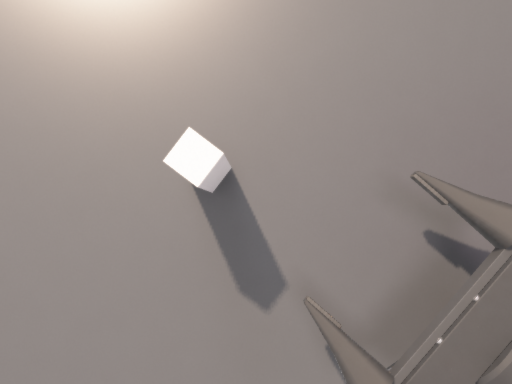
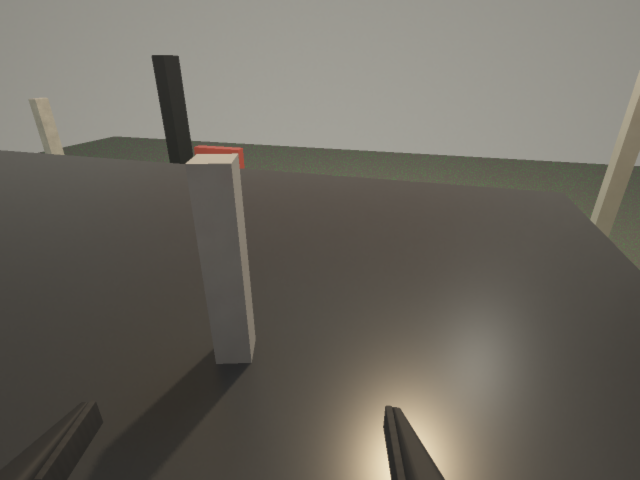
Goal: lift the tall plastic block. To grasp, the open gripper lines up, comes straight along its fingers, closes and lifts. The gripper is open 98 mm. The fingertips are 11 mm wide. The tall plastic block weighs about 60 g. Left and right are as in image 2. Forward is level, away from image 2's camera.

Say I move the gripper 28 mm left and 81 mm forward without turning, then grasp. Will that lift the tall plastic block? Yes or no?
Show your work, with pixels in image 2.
Open fingertips: [128, 286] and [308, 288]
Their height above the table: 64 mm
Way in: clear.
Between the pads: nothing. They close 10 mm short of it.
Answer: No

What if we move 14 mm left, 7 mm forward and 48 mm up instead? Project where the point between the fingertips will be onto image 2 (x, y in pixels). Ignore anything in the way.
[183, 284]

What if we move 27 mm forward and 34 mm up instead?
[246, 287]
